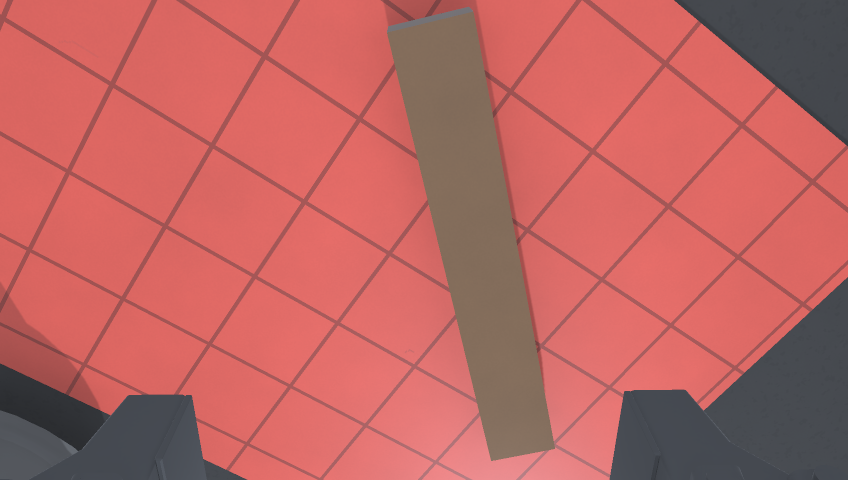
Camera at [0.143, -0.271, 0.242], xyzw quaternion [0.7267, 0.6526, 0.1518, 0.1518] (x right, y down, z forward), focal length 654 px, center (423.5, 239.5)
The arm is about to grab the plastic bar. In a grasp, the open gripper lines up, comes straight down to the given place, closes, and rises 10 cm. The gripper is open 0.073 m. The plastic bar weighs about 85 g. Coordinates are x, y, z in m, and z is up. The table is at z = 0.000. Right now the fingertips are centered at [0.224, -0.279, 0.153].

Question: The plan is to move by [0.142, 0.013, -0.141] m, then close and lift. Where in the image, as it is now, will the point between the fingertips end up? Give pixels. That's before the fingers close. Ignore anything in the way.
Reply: [471, 463]

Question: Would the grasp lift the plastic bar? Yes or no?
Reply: No

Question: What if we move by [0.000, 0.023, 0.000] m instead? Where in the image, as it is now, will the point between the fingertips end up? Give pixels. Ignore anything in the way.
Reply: [540, 432]

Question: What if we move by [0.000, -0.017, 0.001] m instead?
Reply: [315, 459]

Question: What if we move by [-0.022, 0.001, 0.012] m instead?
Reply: [400, 384]

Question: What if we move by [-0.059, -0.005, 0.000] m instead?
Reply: [330, 121]
